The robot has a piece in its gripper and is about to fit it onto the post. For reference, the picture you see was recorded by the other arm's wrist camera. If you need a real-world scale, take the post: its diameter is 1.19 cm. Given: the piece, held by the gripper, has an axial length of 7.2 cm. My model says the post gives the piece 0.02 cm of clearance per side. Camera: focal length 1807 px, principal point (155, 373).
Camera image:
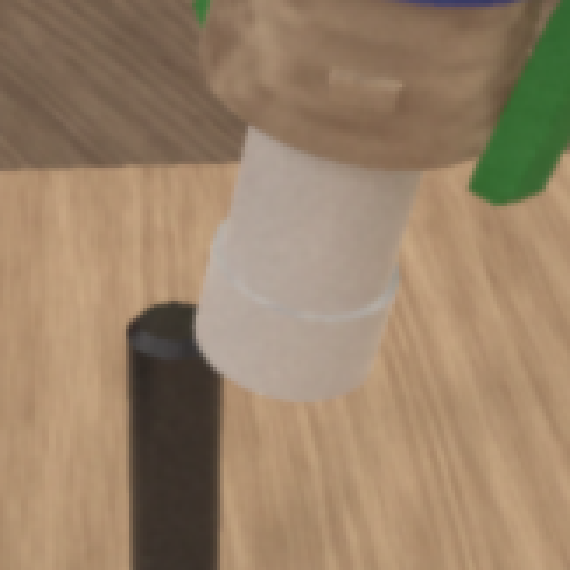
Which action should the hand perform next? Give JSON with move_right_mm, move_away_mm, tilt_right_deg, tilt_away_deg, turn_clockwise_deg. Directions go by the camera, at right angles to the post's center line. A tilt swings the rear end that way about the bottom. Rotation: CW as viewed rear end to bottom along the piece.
{"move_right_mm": -12.5, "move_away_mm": 16.7, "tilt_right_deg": -10, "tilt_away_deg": 8, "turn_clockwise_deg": 0}
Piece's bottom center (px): (284, 341)
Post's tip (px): (175, 320)
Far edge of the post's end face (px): (176, 301)
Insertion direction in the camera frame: [0.01, 0.83, 0.56]
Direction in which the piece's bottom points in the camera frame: [-0.16, 0.74, 0.66]
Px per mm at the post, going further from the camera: 4.5
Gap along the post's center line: 8.1 mm
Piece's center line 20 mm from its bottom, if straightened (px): (290, 177)
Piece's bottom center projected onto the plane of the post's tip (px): (282, 402)
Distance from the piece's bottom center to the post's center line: 20.8 mm
